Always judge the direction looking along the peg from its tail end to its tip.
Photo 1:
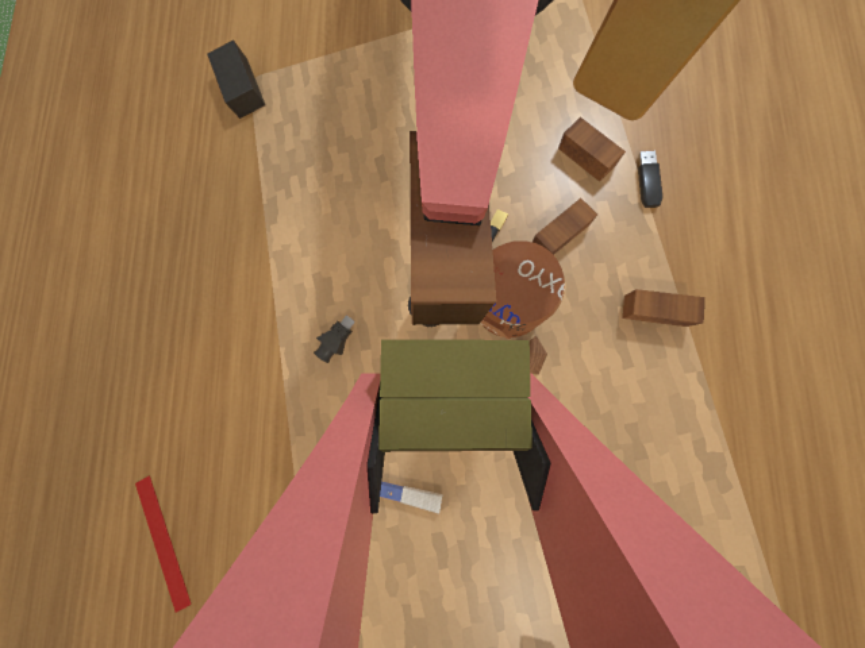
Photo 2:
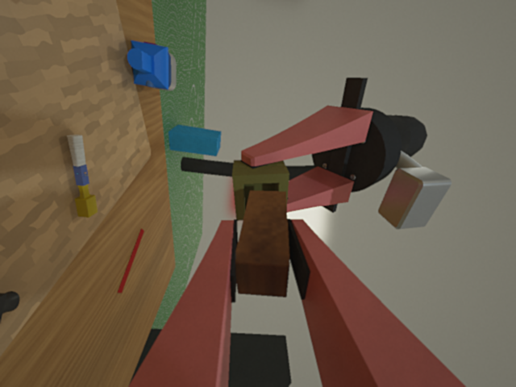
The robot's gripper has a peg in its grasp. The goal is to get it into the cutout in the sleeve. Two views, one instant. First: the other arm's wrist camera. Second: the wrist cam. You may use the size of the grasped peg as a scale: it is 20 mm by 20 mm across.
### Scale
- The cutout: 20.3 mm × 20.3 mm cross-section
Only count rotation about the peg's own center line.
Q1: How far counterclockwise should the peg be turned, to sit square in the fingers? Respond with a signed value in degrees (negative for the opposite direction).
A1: -3
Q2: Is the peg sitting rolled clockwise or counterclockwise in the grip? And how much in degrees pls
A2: 3° counterclockwise
